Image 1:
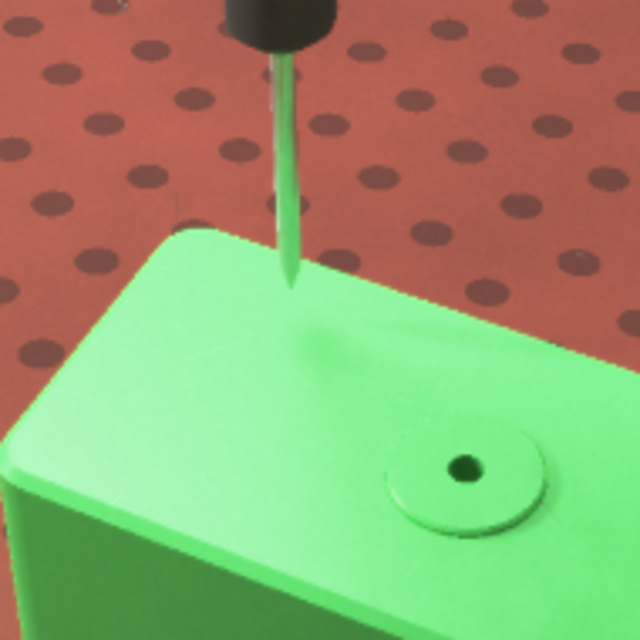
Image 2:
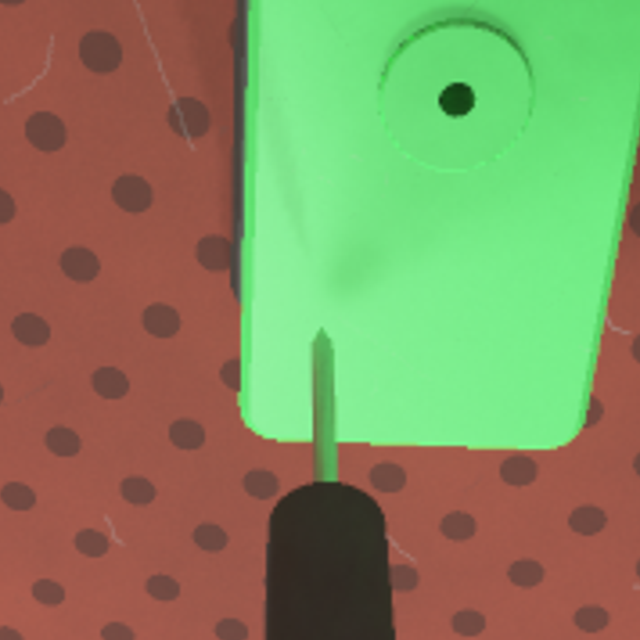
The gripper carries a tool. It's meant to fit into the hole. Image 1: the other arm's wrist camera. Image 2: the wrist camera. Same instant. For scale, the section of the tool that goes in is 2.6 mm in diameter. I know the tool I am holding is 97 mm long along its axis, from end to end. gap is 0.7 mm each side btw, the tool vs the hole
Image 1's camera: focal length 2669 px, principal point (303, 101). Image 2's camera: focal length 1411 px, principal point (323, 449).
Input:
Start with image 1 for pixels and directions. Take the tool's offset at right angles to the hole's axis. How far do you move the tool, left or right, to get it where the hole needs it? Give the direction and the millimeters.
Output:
19 mm right
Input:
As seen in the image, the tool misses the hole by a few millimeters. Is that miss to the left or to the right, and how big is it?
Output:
To the left, 19 mm
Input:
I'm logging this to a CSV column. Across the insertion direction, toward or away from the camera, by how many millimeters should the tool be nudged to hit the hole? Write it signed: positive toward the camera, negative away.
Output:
24
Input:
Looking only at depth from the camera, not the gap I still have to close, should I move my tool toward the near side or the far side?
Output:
Toward the near side.
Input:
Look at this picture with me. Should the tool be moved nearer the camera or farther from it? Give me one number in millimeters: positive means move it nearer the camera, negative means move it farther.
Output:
+24 mm
